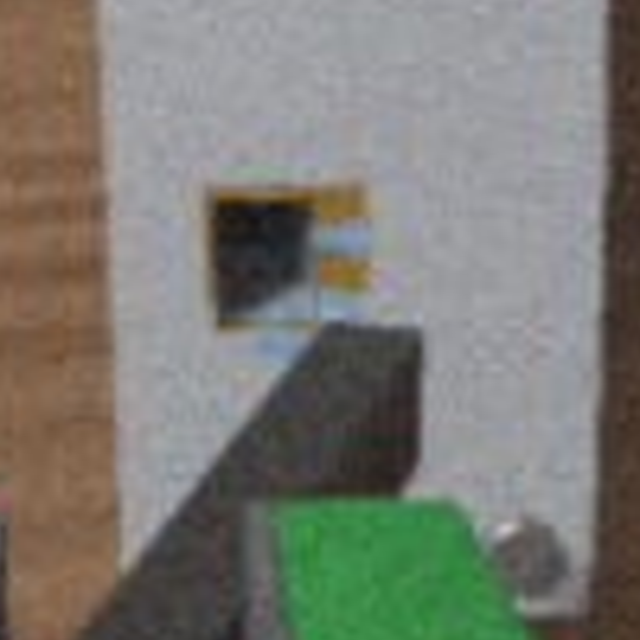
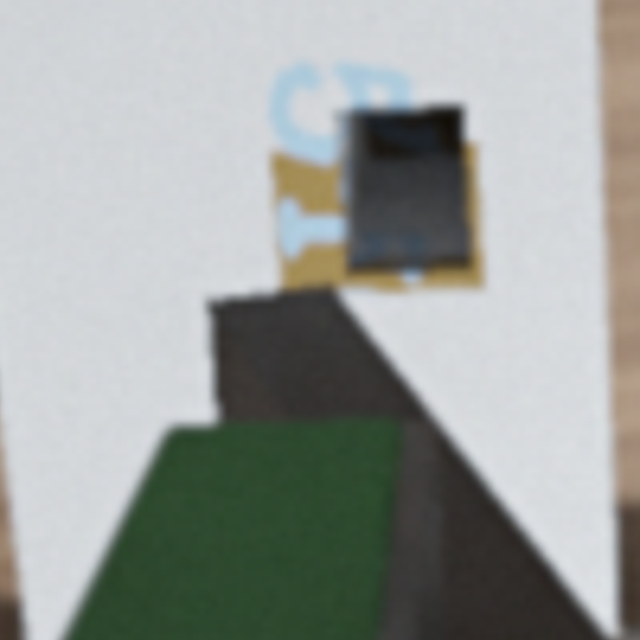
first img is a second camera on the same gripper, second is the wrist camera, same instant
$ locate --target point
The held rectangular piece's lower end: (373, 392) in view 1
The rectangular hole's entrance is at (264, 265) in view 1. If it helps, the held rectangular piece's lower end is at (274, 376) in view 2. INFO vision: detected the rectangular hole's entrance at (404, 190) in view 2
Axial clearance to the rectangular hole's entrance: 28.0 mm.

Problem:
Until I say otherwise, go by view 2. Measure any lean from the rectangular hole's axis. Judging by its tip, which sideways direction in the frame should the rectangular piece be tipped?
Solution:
Right
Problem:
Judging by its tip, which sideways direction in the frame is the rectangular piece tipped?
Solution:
Left
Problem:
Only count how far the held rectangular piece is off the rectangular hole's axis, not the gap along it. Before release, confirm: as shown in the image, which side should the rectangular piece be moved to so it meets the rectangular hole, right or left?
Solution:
Right
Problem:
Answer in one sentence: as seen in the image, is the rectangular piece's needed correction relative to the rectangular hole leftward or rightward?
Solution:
Its needed correction is rightward.
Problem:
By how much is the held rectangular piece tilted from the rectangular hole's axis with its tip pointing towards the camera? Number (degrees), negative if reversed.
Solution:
-4
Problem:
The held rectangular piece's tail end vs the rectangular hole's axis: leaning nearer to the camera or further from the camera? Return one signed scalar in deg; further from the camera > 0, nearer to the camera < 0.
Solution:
-4
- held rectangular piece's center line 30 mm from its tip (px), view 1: (244, 583)
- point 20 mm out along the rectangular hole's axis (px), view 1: (282, 353)
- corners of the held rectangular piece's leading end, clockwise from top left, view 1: (325, 319), (425, 328), (421, 464), (323, 453)
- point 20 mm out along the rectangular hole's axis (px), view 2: (386, 314)
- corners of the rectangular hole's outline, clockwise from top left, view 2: (333, 107), (465, 102), (474, 271), (345, 277)
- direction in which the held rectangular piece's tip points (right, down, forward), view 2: [-0.28, -0.43, 0.86]
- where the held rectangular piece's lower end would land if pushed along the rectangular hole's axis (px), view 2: (314, 195)
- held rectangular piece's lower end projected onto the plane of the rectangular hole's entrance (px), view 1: (335, 262)
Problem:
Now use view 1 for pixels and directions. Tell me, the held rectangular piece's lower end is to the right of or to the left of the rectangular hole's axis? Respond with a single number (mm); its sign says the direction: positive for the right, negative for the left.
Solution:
+5
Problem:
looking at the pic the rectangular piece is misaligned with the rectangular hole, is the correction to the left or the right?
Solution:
to the left
